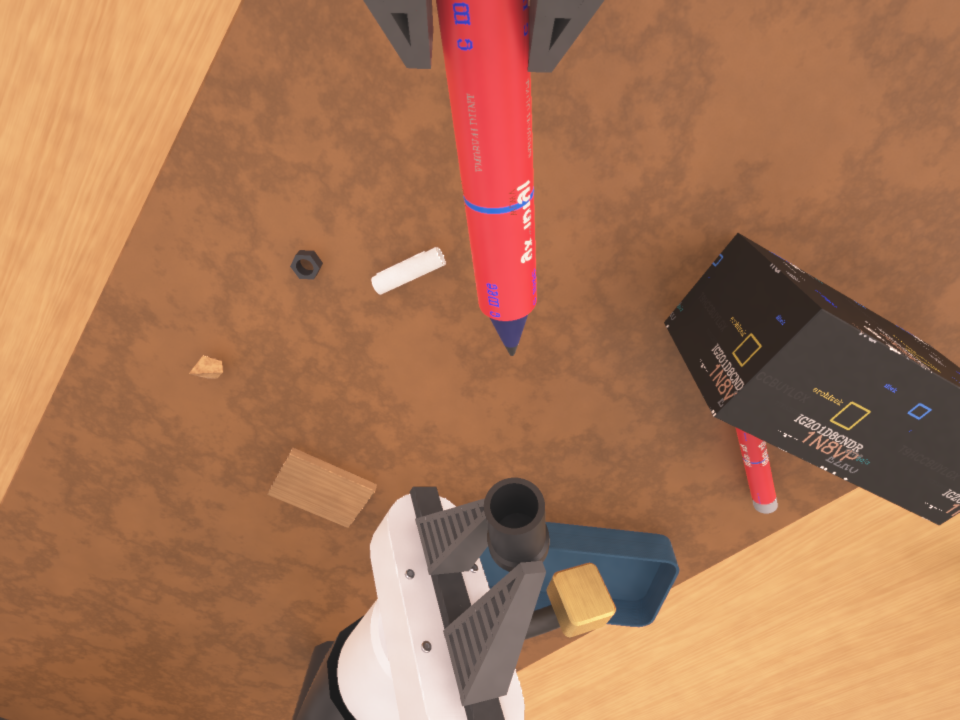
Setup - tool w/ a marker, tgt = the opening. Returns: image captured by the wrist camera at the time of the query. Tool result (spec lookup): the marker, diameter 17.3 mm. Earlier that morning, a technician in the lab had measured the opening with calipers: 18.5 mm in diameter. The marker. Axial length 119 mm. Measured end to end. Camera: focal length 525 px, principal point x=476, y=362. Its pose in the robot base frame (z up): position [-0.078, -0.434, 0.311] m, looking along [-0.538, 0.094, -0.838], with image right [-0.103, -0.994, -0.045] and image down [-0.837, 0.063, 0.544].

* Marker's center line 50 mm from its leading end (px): x=501, y=226
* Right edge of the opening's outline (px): x=538, y=503
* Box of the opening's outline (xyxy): [490, 483, 538, 528]
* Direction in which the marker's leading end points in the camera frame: [0.11, 0.65, 0.75]
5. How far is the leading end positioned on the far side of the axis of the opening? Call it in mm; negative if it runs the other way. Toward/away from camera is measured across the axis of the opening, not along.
25.4
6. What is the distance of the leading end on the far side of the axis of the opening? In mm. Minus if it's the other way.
25.4
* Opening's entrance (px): x=514, y=505
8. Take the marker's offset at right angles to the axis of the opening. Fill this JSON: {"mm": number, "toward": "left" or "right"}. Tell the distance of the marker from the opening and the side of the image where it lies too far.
{"mm": 4.6, "toward": "right"}
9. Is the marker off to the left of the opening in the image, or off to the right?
It's off to the right.
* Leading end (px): x=512, y=354
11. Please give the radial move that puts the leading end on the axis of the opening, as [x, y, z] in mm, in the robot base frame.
[-7.2, 3.2, 24.6]
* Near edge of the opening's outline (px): x=516, y=528
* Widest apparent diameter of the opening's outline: 48 px
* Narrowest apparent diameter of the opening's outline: 45 px
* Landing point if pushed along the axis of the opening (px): x=519, y=446
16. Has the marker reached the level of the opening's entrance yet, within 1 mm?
No
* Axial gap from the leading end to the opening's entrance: 57.9 mm
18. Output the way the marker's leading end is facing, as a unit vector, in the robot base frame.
[-0.96, 0.01, -0.28]
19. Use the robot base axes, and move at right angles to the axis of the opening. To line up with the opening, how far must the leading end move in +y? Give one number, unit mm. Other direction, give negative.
3.2
